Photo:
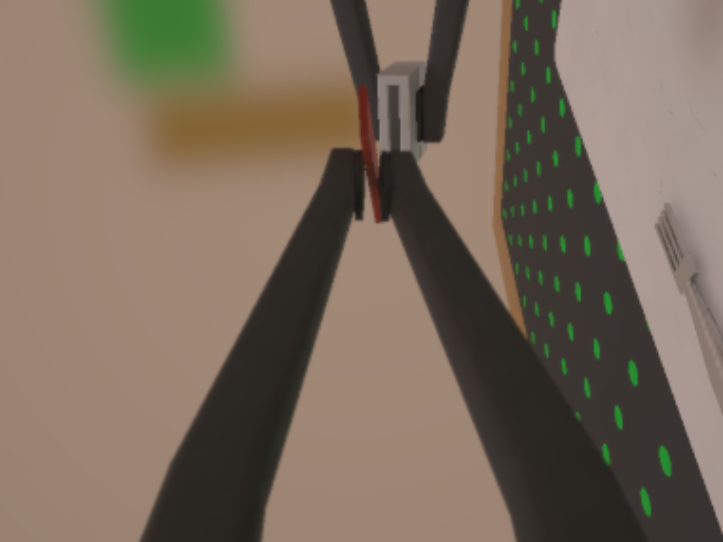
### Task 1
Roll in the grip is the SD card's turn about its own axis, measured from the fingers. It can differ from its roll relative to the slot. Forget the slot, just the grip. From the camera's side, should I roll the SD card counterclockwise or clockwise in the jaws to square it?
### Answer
clockwise

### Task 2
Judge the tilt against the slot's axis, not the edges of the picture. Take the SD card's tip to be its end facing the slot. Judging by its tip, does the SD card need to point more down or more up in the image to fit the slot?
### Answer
down

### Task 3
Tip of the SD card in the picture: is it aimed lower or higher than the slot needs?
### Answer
higher

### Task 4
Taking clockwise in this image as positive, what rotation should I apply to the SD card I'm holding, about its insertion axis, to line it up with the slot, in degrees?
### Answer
+5°

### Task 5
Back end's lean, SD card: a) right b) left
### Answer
a

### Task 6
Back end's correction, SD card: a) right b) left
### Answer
b

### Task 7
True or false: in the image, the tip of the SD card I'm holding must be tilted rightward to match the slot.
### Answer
True

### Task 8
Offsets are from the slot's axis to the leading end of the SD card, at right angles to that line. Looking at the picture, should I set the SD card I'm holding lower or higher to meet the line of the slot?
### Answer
lower

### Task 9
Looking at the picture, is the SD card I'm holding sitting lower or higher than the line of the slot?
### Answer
higher
